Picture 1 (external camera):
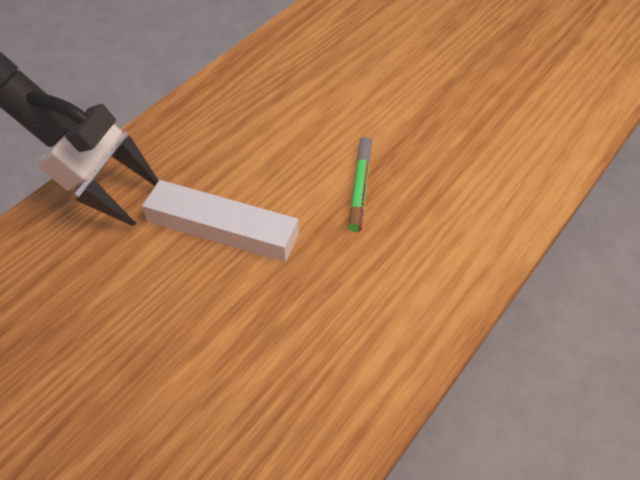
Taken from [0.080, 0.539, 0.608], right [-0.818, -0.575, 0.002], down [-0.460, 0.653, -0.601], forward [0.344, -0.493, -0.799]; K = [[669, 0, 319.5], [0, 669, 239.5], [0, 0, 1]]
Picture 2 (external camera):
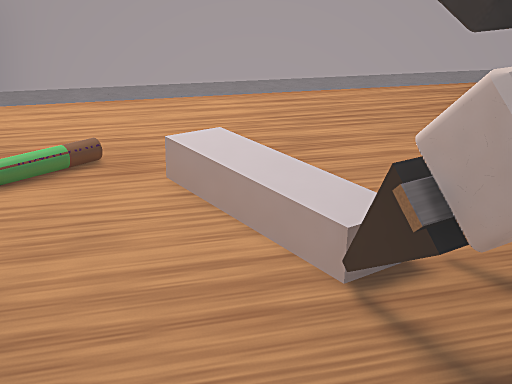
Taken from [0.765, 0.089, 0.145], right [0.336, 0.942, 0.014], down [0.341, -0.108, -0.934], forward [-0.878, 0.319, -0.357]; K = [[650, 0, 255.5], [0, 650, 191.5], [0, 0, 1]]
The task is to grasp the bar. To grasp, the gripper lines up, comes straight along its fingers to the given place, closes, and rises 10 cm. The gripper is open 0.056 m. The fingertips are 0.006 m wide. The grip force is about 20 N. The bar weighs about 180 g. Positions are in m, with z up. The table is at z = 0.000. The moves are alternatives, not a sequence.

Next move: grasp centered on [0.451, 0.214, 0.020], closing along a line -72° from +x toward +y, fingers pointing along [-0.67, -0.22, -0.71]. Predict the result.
It's held firmly, and lifts cleanly.

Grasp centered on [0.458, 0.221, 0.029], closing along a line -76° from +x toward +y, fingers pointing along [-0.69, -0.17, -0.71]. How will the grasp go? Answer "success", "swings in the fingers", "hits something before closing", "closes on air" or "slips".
slips

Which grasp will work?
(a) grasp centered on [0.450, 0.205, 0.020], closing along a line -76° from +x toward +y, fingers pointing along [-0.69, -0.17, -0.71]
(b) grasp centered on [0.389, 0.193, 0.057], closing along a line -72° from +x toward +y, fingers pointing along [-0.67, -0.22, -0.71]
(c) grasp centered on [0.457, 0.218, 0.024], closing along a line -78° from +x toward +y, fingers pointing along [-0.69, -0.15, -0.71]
(c)

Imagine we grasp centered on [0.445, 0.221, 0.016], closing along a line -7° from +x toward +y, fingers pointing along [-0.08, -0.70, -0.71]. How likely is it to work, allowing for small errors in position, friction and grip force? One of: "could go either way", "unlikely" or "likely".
unlikely

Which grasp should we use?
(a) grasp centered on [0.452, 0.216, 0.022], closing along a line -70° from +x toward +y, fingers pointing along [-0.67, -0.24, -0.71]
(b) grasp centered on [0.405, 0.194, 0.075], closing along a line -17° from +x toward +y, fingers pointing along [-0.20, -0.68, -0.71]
(a)

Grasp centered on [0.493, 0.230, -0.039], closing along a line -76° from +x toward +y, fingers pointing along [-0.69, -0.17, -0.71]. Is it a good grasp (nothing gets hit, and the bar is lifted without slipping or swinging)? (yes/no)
no
